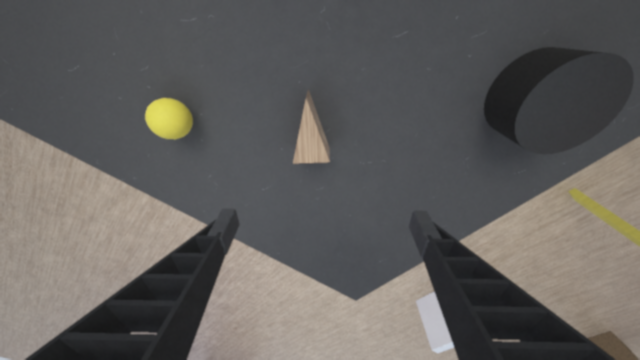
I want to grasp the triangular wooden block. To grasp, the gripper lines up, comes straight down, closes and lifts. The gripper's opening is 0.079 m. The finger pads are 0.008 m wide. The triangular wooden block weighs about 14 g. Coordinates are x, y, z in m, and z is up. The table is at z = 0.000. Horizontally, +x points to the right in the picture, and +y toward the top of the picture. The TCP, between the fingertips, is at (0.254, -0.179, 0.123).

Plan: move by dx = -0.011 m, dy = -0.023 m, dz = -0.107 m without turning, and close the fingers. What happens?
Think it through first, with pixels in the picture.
Open fingertips: (267, 153) and (356, 154)
Their height above the table: 0.016 m
Way in: clear.
The fingers overlap it by 0.012 m from their tips.
Width at the pads: 0.031 m
Once gripped, the pads press on it head-on.
Weight: about 14 g
Center of mass: (310, 136), 0.017 m horizontally from the middle of where it's gripped
The pads can hold that.
Answer: It's held firmly, and lifts cleanly.
